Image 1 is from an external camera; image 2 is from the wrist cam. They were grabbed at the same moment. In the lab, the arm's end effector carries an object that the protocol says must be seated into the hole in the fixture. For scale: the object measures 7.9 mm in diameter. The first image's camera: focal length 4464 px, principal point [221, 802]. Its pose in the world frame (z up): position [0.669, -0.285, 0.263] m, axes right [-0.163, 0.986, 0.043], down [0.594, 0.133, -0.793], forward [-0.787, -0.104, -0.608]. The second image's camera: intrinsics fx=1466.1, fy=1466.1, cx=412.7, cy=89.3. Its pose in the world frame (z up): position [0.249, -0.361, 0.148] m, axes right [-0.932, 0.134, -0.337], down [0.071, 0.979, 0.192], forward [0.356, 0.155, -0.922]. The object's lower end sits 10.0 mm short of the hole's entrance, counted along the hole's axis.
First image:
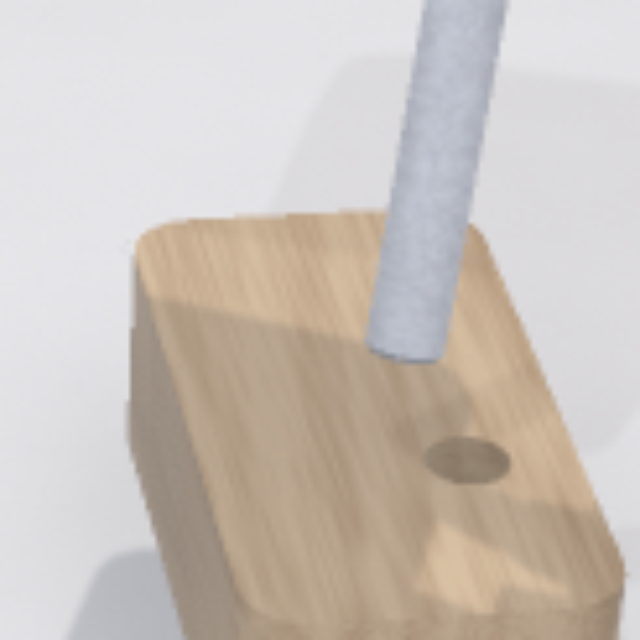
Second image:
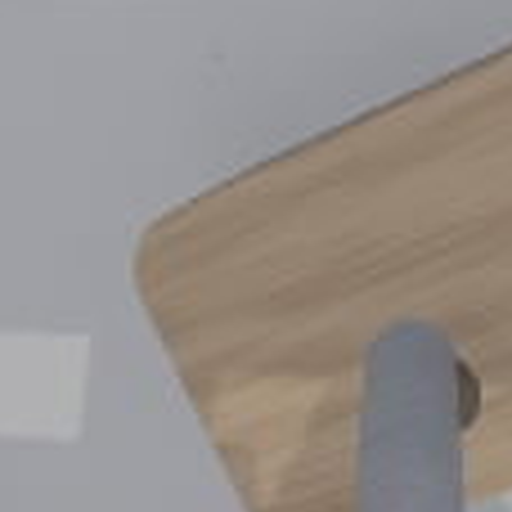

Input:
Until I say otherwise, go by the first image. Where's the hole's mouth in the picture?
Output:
[467, 460]
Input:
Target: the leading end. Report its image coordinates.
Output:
[403, 355]
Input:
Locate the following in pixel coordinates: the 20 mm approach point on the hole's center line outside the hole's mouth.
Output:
[483, 285]
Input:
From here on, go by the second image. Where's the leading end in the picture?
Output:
[410, 357]
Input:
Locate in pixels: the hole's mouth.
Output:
[438, 393]
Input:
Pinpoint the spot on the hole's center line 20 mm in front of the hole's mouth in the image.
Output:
[360, 485]
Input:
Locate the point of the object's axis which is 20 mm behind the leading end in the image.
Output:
[409, 464]
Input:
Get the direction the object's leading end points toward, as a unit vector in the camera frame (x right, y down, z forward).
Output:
[0.00, -0.22, 0.98]
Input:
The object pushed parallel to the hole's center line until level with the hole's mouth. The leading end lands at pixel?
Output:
[446, 319]
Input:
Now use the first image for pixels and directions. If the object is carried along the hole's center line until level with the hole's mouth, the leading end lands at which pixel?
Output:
[396, 441]
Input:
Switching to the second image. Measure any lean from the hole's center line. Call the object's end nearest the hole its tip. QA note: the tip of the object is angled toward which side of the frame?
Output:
Left
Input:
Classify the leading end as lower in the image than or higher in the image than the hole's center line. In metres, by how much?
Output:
Higher, 0.008 m
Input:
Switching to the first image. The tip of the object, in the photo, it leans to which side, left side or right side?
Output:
left
